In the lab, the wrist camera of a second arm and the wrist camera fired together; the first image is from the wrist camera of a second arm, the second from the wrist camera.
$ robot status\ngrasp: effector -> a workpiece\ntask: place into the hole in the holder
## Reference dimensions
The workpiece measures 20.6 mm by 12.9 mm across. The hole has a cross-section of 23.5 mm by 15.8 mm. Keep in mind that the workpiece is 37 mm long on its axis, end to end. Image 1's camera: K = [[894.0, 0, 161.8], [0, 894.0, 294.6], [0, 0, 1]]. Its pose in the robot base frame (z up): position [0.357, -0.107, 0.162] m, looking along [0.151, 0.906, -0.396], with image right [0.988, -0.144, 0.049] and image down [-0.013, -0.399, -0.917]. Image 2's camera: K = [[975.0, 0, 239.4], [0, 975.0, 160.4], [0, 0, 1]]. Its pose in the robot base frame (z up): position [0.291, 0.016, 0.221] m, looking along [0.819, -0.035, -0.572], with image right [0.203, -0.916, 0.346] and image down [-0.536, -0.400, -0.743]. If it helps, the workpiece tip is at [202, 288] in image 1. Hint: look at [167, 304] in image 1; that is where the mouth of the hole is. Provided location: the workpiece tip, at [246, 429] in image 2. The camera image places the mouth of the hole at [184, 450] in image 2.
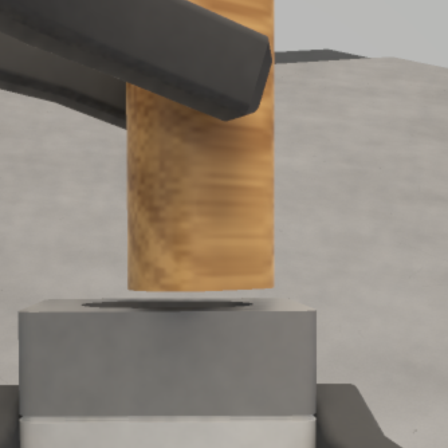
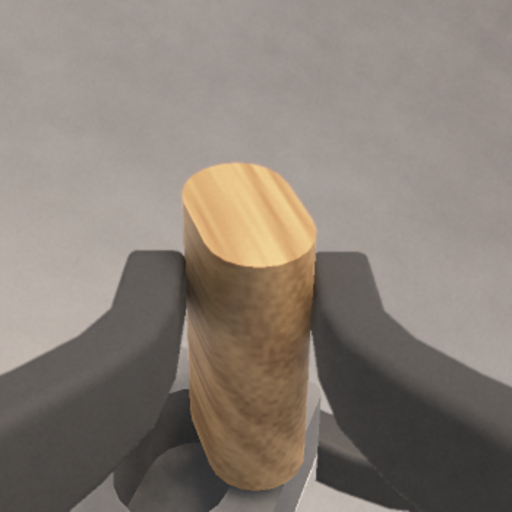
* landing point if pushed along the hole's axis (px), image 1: [202, 307]
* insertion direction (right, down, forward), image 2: [0.00, 0.84, 0.55]
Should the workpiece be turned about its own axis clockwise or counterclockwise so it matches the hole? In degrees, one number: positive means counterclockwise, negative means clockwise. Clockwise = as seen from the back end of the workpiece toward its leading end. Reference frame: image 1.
-40
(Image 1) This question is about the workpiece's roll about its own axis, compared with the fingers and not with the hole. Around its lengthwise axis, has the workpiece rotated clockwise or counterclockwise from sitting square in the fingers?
counterclockwise
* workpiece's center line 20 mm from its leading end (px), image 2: [246, 319]
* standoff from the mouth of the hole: 2.5 mm
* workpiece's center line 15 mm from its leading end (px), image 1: [202, 170]
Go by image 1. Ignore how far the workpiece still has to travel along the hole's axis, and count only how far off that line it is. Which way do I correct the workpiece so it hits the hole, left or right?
left
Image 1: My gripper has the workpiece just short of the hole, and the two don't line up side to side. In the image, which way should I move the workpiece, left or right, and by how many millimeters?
Left, 4.7 mm
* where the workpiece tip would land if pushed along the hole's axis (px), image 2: [245, 441]
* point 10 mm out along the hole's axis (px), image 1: [166, 230]
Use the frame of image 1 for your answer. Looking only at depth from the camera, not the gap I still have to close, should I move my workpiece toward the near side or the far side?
Toward the far side.
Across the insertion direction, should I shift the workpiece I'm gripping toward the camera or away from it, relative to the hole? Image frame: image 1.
I should shift it away from the camera.
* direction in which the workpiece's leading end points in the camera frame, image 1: [0.01, 1.00, 0.05]
